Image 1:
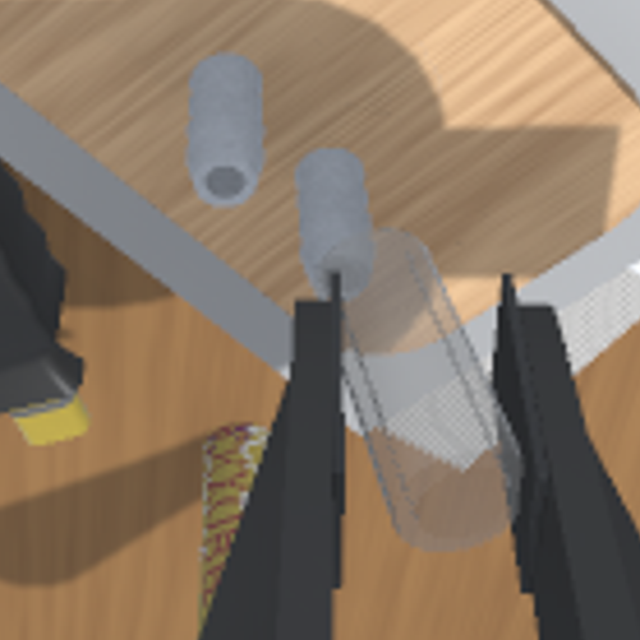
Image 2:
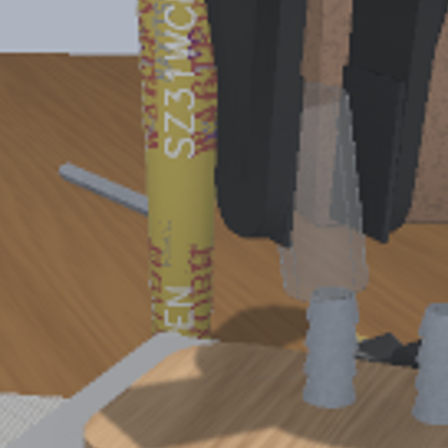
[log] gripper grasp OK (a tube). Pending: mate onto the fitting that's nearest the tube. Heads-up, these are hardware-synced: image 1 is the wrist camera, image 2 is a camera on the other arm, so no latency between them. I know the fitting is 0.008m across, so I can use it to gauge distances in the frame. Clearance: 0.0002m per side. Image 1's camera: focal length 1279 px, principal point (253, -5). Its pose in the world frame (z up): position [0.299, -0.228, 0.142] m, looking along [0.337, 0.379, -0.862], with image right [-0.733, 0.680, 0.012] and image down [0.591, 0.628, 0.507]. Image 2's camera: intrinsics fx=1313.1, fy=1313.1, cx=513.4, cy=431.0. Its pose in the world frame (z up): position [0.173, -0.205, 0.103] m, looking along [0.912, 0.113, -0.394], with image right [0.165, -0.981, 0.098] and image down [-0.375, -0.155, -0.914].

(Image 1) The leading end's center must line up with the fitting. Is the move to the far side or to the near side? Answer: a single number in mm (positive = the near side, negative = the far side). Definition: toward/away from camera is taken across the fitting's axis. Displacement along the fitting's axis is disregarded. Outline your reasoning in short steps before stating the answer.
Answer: Image 1: leading end at (372, 273), fitting at (340, 278)
Image 2: leading end at (326, 285), fitting at (334, 292)
Let g be the gap along the axis, d the offset away from image 1's camera, and s the offset to the right in image 1
s ≈ 3.3 mm
In image 1 it looks -0.2 mm out along the axis: 0.68 g + 0.73 d - 0.01 s = -0.2
In image 2 it looks 0.9 mm out along the axis: 0.95 g + 0.24 d - 0.19 s = 0.9
Solving: g = 2.2 mm, d = -2.3 mm
=> -2.3

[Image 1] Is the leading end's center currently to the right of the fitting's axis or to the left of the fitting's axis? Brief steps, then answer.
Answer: Leading end at (372, 273), fitting at (340, 278)
Gap along the axis ≈ 2.2 mm
Pushed straight on, it lands at (370, 258)
Its miss has a component of 31.9 px right
Scale that way ≈ 9.76 px/mm
Offset = 31.9 / 9.76 = 3.3 mm
=> right

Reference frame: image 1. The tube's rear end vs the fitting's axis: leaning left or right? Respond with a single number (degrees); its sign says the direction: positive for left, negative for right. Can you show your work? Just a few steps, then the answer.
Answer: Leading end at (372, 273)
20 mm back along its center line: (434, 429)
If it were straight, that would be at (393, 433)
The difference has a component of 41.4 px right
At about 11.5 px/mm, that's 41.4 / 11.5 = 3.6 mm
Its rear end leans asin(3.6 / 20) = 10° that way, so its leading end points left
=> -10
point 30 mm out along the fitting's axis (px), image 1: (366, 532)
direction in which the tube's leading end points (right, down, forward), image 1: [-0.19, -0.49, 0.85]
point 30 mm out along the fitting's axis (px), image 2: (343, 87)
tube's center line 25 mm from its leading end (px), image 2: (305, 115)
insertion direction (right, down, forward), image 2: [-0.10, 0.91, 0.39]
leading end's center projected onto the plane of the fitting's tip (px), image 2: (326, 300)
